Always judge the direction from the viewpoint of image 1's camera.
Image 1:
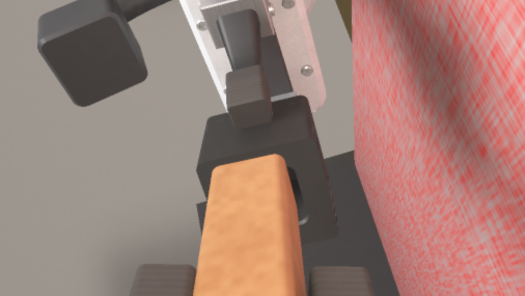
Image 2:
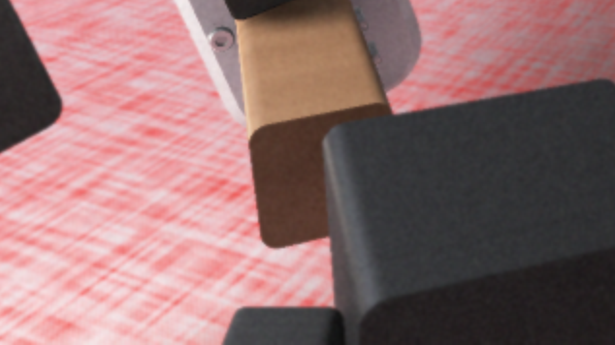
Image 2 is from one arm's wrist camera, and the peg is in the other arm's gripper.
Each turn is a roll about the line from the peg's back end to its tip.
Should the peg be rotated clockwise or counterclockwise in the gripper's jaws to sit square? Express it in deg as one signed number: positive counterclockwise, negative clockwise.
-15
